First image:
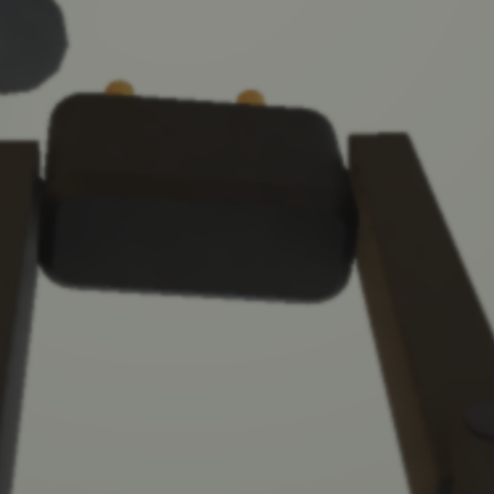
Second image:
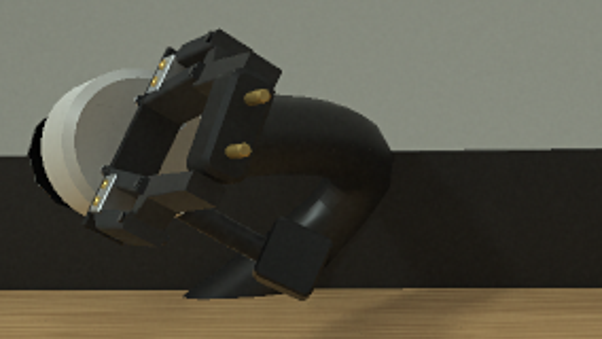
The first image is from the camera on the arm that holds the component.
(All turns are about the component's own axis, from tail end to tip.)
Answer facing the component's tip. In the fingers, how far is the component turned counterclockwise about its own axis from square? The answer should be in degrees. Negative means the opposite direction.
6

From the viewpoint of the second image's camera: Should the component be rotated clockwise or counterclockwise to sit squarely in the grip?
Clockwise

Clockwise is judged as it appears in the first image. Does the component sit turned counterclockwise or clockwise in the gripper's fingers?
Clockwise

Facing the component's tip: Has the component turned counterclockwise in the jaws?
Yes
